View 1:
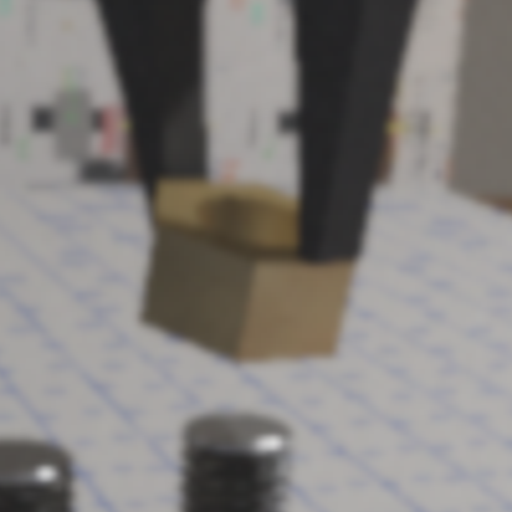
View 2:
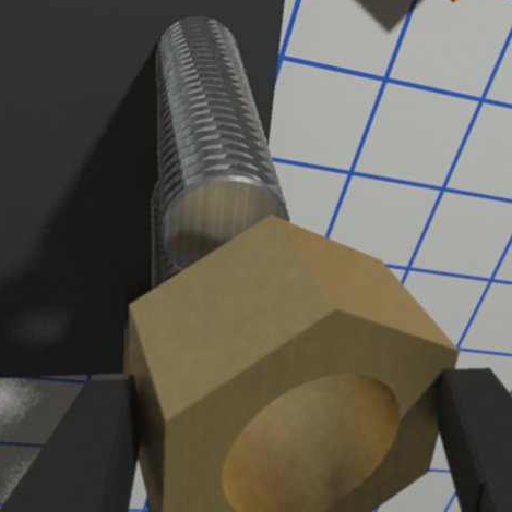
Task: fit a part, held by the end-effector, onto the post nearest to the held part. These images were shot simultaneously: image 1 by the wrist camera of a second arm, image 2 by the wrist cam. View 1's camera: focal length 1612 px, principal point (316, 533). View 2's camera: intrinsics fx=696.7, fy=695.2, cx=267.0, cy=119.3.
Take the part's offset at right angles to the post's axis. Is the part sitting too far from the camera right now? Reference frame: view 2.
Yes
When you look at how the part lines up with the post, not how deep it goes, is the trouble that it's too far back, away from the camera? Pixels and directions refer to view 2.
Yes
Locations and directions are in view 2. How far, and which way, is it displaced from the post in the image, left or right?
2.0 mm right
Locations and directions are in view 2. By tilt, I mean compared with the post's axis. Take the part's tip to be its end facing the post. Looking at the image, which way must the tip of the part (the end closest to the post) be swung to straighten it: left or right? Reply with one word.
right
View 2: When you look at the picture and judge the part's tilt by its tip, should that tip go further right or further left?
The tip should go further right.
